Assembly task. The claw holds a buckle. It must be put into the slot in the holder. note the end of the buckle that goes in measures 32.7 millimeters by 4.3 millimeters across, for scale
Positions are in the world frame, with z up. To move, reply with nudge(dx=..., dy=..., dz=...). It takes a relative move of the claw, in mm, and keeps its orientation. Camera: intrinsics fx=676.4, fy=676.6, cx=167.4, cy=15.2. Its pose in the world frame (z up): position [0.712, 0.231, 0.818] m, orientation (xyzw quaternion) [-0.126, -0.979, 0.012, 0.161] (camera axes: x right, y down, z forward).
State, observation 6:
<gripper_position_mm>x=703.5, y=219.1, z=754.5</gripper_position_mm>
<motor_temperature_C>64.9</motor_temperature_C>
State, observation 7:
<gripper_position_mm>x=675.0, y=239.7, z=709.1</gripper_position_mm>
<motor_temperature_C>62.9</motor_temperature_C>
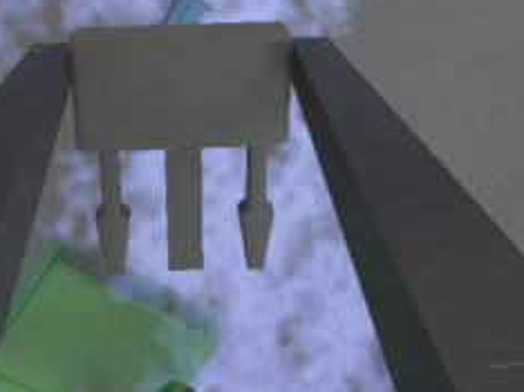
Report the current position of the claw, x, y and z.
x=675.0, y=239.7, z=709.1
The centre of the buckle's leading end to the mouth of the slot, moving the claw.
nudge(dx=9.3, dy=3.2, dz=-5.6)
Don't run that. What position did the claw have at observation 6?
x=703.5, y=219.1, z=754.5
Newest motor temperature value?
62.9 C
